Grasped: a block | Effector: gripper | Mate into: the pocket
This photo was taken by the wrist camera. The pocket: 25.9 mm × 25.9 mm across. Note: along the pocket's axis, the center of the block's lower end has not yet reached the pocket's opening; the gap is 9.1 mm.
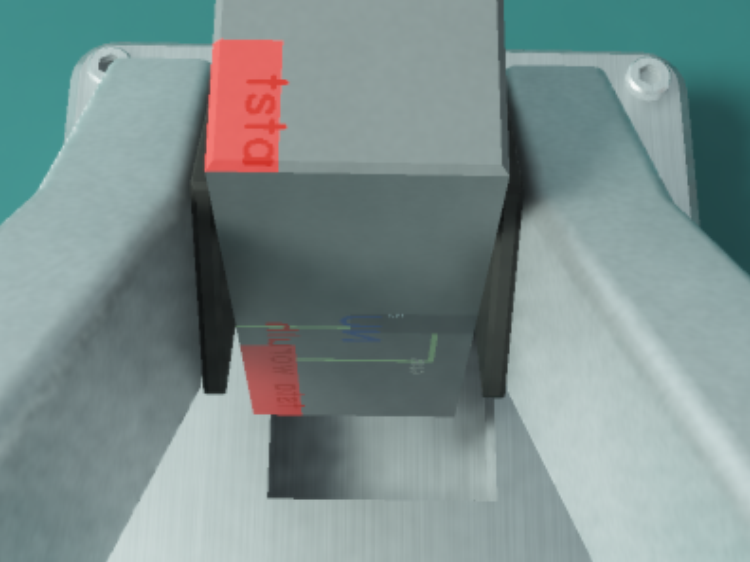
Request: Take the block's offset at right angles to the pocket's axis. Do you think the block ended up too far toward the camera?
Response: No

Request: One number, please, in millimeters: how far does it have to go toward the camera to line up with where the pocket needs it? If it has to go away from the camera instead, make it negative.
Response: +4.5 mm

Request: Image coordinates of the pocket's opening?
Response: (383, 391)

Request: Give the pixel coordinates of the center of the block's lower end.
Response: (355, 325)

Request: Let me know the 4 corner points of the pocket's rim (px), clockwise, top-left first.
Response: (275, 288), (491, 291), (497, 501), (267, 498)

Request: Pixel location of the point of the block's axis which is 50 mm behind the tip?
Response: (359, 81)

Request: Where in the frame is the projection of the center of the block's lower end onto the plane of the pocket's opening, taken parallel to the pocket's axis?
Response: (355, 354)
